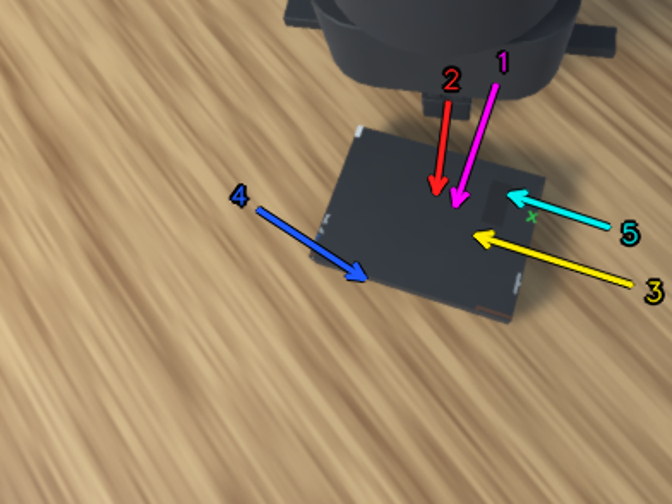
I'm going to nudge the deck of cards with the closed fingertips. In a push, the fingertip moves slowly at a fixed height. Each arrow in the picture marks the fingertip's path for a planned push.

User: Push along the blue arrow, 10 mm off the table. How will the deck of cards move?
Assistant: It slides, and turns counterclockwise by about 25° (seen from above).
